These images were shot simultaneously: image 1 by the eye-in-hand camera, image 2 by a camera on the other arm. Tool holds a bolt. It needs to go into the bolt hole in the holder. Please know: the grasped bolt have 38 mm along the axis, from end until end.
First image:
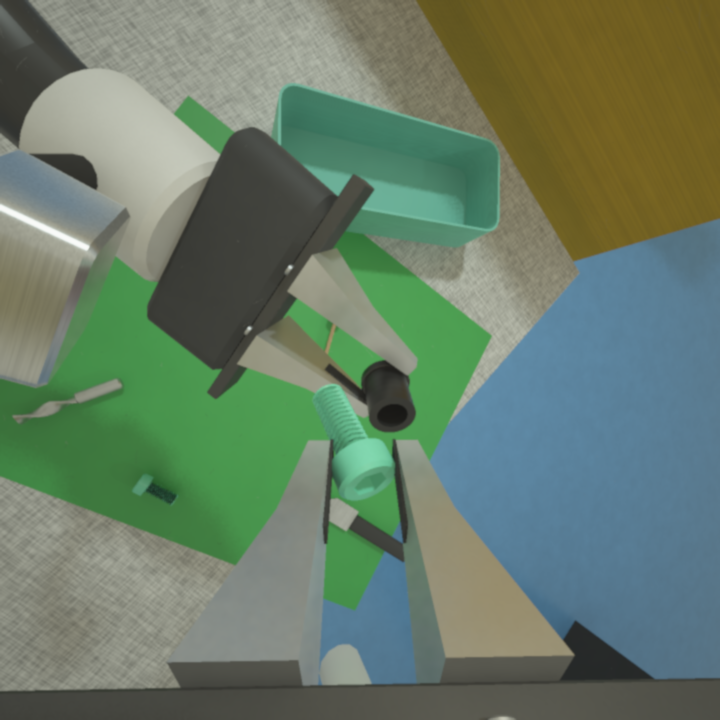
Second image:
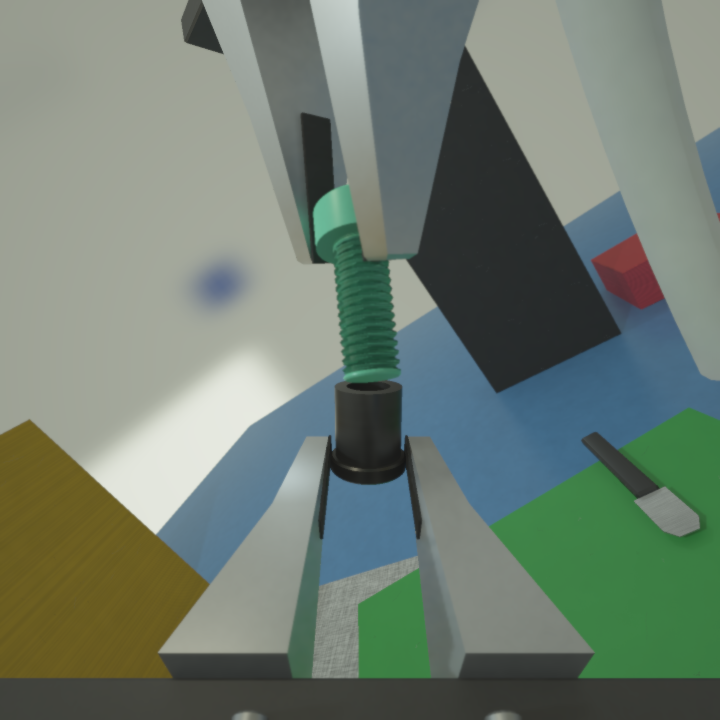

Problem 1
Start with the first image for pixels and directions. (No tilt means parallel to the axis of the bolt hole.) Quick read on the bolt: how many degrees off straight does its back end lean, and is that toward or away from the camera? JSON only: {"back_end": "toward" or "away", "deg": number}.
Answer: {"back_end": "away", "deg": 10}
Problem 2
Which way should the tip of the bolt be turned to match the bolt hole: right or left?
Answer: Right
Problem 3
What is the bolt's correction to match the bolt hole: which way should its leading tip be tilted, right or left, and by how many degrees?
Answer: Right, 18 degrees
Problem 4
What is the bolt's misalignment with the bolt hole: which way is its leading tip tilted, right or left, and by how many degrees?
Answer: Left, 18 degrees
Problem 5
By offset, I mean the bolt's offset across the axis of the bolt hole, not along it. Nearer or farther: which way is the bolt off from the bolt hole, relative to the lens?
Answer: Nearer
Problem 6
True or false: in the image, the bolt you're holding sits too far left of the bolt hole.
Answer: True
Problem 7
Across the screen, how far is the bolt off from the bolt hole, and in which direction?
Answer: 24.2 mm to the left
